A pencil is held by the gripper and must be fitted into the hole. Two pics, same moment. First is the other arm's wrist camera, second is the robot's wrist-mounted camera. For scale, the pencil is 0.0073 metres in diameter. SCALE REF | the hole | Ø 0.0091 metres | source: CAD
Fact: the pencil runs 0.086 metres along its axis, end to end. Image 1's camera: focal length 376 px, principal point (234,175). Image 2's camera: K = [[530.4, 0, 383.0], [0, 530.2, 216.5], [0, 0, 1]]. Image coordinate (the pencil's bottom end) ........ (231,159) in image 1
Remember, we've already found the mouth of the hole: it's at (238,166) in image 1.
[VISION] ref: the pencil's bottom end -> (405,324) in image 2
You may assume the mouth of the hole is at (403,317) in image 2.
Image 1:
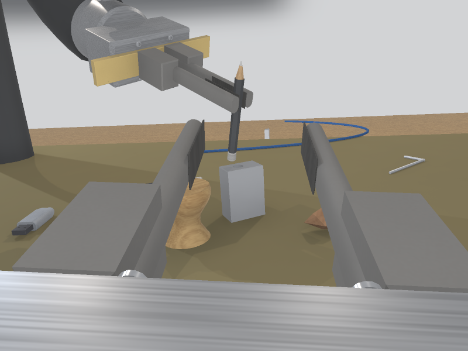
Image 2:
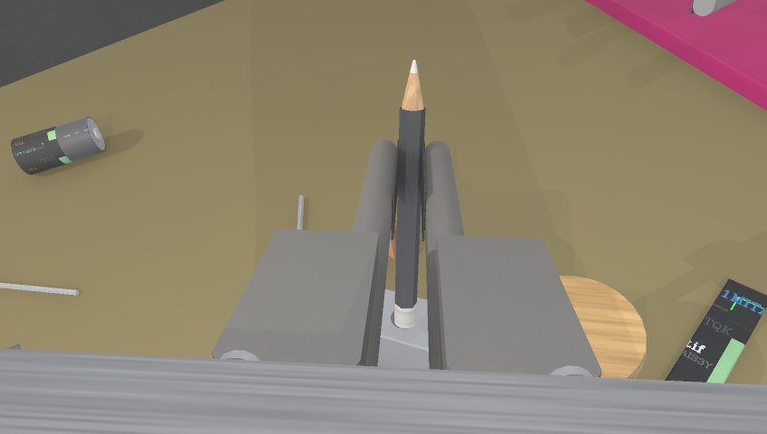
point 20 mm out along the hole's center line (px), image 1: (236,143)
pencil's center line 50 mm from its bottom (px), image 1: (236,107)
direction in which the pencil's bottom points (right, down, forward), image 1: [-0.09, 0.79, 0.60]
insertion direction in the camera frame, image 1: [0.06, 0.95, 0.30]
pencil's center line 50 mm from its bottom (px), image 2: (409,186)
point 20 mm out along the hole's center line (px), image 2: (395,282)
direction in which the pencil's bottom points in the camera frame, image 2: [-0.01, 0.90, 0.43]
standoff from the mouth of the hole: 5.1 mm
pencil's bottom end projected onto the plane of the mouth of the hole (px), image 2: (406,332)
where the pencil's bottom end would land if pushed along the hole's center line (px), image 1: (231,165)
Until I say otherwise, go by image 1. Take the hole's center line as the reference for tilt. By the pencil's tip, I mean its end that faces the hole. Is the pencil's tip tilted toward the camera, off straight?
No.
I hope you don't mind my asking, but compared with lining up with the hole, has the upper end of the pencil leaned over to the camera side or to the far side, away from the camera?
Camera side
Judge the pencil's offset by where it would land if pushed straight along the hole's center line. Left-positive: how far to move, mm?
-5.3 mm
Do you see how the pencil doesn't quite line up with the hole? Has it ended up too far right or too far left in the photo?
It's ended up too far left.
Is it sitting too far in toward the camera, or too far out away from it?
Too far out away from it
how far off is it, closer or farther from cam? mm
farther, 3.6 mm
